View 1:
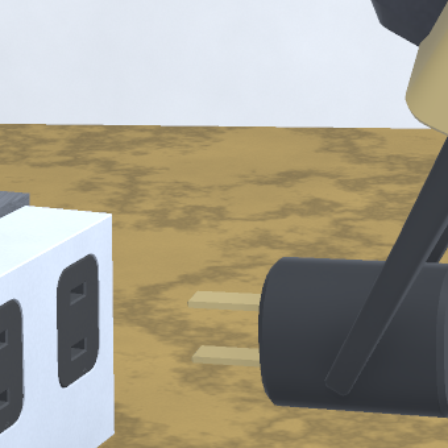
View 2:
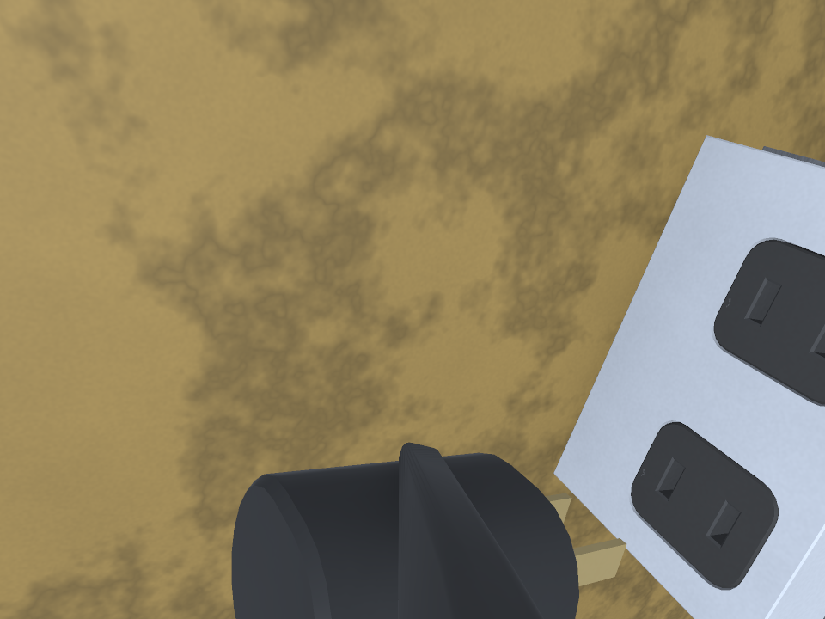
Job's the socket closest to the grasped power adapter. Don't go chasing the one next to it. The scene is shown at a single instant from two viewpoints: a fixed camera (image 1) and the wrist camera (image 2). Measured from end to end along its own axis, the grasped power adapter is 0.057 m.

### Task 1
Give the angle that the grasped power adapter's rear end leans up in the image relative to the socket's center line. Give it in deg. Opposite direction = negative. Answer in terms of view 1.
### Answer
3
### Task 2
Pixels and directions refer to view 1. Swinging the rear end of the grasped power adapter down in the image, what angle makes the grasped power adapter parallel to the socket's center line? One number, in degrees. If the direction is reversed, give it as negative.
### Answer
3
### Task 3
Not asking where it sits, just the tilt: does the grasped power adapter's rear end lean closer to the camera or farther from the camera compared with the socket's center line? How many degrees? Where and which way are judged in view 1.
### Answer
Farther, 2°
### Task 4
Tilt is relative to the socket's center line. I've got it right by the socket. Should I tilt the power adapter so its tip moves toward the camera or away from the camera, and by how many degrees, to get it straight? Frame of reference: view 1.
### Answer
Tip away from the camera, 2°
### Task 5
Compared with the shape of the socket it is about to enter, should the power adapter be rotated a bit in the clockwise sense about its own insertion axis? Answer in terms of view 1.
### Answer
Yes
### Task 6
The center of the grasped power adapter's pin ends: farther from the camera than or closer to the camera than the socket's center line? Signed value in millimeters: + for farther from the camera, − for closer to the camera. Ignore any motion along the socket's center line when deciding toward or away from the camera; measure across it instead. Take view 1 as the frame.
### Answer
4.6
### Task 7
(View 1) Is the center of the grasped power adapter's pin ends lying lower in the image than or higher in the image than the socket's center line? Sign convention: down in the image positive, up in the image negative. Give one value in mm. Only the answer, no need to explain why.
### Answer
-1.7
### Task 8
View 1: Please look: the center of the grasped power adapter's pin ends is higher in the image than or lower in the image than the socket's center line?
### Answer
Higher
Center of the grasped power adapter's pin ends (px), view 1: [193, 326]
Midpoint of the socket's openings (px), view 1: [78, 321]
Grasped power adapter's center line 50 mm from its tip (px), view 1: [423, 339]
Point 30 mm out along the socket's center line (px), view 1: [206, 336]
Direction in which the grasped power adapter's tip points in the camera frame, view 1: [-0.92, -0.05, 0.40]
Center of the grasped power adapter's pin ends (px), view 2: [590, 532]
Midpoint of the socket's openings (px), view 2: [695, 501]
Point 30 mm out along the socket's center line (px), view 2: [580, 510]
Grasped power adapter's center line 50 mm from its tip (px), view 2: [318, 589]
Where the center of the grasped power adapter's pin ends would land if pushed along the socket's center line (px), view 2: [684, 522]
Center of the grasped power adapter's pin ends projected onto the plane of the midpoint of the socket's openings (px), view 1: [88, 314]
